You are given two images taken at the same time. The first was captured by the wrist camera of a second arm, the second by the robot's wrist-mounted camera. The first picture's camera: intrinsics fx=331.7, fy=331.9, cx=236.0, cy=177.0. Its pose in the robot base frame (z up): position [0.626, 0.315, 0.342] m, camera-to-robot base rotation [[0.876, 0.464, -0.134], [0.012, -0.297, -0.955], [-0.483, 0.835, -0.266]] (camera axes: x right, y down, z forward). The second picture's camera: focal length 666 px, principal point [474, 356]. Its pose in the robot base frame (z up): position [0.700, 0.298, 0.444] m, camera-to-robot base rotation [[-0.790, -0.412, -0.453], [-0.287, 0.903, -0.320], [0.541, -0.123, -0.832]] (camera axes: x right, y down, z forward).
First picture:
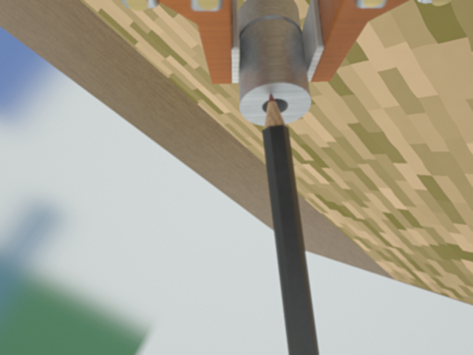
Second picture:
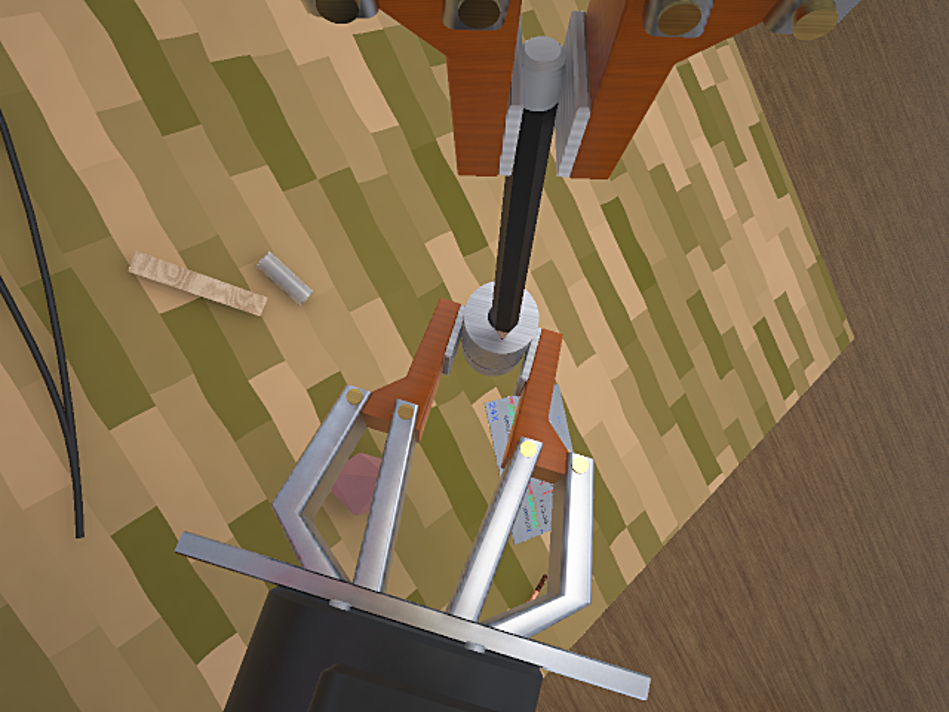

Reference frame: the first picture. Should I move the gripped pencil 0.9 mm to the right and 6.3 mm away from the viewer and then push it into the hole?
Not yet. Swing the gripped pencil's rear end 3° to the left and 13° toward the viewer, pivoting on its leading end. Then make that move, and slide it straight in.
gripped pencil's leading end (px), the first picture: [270, 94]
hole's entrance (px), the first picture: [275, 106]
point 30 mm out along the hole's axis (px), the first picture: [282, 200]
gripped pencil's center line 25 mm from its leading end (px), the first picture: [281, 180]
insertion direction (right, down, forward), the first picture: [-0.02, -0.91, 0.41]
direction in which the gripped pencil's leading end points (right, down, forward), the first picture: [-0.10, -0.98, 0.20]
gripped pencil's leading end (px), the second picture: [501, 338]
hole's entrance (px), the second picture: [501, 316]
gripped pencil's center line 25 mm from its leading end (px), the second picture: [508, 293]
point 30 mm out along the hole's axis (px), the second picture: [511, 284]
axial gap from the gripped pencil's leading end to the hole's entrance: 0.2 mm
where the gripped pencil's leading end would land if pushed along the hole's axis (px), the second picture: [501, 338]
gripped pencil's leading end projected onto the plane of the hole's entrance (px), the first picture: [270, 93]

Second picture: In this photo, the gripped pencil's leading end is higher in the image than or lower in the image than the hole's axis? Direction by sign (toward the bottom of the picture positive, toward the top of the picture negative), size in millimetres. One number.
6.4

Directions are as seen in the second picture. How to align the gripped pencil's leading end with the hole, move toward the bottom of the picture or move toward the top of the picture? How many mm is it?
up, 6.4 mm
